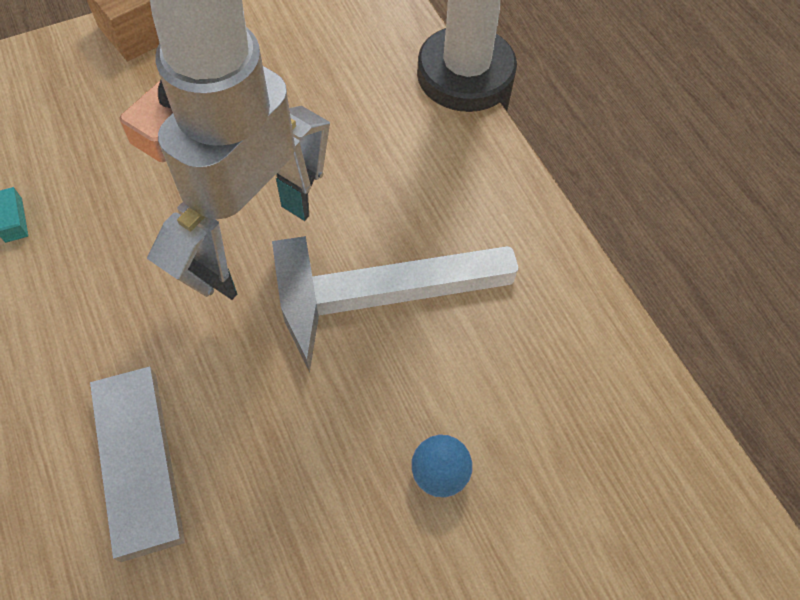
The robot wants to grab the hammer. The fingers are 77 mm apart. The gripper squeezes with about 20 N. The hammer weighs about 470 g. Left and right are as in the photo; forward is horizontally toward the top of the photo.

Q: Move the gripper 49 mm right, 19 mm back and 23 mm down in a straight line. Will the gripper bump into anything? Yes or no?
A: Yes
